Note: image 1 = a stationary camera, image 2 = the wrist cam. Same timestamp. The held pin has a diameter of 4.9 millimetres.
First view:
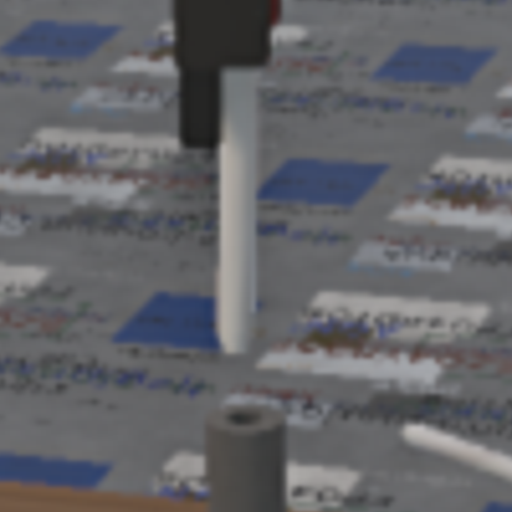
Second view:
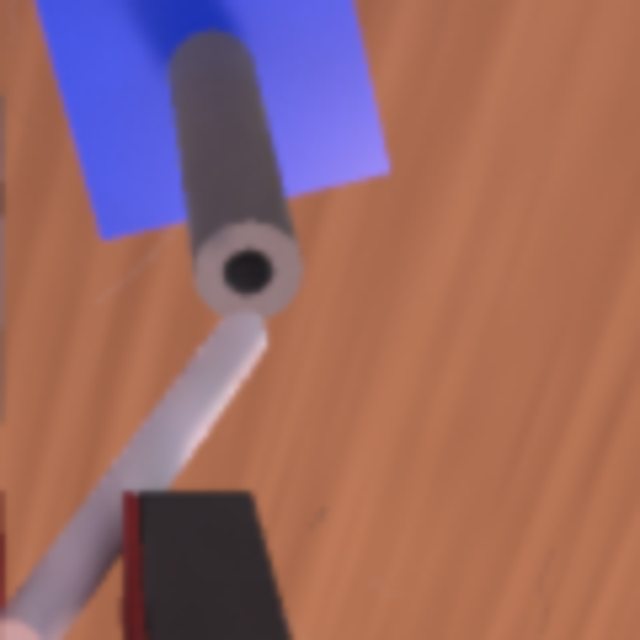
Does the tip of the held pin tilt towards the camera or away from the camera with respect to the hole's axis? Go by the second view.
Away
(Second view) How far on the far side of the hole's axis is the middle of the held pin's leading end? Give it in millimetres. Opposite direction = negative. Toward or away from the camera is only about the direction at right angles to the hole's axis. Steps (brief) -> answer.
The second view: tip at [250, 324], hole at [248, 272]
The first view: tip at [235, 353], hole at [245, 417]
Let g be the gap along the axis, d the offset away from the second view's camera, and s the offset to the right in the second view
s ≈ -0.7 mm
In the second view it looks 4.9 mm out along the axis: 0.43 g + 0.9 d = 4.9
In the first view it looks 8.6 mm out along the axis: 0.94 g - 0.04 d - 0.35 s = 8.6
Solving: g = 8.9 mm, d = 1.2 mm
Answer: 1.2
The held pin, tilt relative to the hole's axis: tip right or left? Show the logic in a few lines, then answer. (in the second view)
Tip at [250, 324]
50 mm back along its center line: [55, 593]
If it were straight, that would be at [302, 619]
The difference has a component of 239.7 px left
At about 13.26 px/mm, that's 239.7 / 13.26 = 18.1 mm
Its rear end leans asin(18.1 / 50) = 21° that way, so its tip points right
Answer: Right
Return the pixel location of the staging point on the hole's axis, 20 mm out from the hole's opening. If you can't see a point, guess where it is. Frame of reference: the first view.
[244, 275]
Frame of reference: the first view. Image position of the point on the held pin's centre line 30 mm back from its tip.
[240, 126]
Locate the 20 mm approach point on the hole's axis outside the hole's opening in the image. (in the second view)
[265, 365]
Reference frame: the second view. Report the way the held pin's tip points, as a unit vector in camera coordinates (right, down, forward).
[0.37, -0.39, 0.84]
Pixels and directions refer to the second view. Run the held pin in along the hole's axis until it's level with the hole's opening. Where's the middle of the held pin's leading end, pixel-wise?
[243, 284]
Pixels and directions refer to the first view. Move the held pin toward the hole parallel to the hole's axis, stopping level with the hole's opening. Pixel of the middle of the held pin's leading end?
[236, 416]
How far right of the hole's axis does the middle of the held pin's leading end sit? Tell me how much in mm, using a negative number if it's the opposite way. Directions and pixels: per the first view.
-1.3
